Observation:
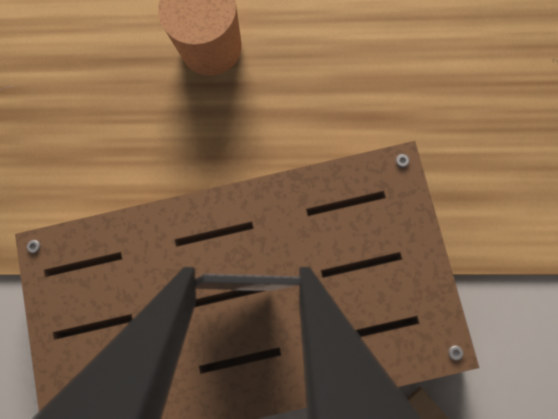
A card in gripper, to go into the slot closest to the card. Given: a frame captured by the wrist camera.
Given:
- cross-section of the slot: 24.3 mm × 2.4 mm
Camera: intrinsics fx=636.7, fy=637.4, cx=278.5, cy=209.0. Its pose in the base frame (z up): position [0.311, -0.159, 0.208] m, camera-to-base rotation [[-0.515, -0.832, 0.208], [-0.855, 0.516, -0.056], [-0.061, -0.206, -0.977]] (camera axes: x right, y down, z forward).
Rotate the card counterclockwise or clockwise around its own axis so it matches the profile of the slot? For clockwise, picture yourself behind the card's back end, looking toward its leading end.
counterclockwise
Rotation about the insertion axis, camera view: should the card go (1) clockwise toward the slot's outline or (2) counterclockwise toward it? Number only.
2
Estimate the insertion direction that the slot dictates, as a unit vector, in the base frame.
[0.00, 0.00, -1.00]
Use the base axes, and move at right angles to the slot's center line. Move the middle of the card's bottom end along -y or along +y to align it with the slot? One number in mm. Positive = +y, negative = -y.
3
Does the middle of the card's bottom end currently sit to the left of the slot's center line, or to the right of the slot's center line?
right
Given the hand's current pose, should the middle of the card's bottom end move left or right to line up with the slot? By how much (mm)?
left, 2 mm
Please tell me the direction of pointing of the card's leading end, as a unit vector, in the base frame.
[0.19, 0.24, -0.95]
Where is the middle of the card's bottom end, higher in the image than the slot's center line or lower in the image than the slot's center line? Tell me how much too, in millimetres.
higher, 2 mm
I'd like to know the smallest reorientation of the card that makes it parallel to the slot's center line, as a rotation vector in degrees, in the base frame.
[-14, 11, 0]
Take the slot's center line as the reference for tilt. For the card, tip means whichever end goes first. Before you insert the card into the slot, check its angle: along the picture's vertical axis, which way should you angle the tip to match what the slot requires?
Down
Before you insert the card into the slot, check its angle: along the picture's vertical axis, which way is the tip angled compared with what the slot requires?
Up
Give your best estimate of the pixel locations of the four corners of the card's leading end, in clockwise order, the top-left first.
[188, 281], [270, 283], [270, 290], [188, 288]
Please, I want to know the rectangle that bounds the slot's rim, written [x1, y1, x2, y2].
[186, 282, 267, 309]
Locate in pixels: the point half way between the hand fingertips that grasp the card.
[247, 283]
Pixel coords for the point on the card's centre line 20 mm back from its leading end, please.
[243, 282]
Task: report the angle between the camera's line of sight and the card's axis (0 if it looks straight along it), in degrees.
10°
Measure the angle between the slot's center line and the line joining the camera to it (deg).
9°
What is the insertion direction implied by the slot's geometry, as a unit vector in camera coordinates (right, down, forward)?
[0.06, 0.21, 0.98]
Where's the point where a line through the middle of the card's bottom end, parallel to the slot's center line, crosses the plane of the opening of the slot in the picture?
[232, 287]
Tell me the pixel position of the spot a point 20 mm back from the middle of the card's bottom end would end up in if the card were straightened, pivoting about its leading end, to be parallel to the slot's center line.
[219, 279]
